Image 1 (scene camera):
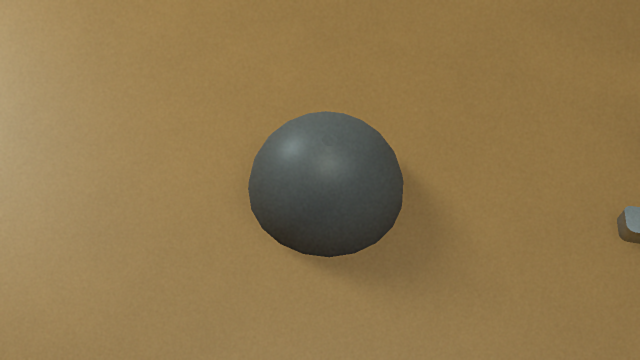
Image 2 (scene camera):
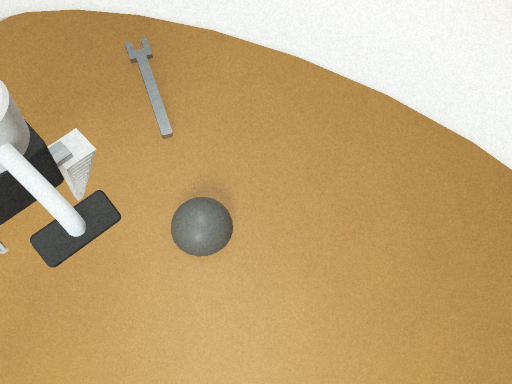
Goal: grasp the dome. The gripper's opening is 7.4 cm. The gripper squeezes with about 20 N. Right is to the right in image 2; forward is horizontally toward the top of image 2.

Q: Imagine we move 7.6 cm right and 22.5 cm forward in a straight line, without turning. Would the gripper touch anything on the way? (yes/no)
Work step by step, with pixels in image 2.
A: Path of the gripper's tip: [42, 222] to [148, 42]
Height above the table: 7.7 cm to 7.7 cm
Nothing is in the way.
Answer: no
